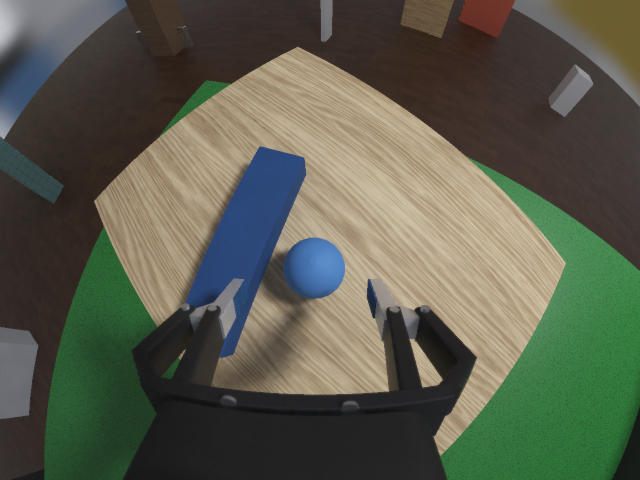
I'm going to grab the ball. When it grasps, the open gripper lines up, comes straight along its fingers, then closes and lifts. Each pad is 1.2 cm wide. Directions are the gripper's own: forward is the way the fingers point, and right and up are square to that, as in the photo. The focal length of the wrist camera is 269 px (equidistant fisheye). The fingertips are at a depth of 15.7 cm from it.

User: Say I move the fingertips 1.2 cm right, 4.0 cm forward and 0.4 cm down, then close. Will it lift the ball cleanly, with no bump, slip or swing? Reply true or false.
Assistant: true

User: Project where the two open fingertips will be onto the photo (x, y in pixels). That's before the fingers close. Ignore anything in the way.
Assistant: [276, 268] and [374, 267]

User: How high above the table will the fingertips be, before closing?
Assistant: 2.7 cm
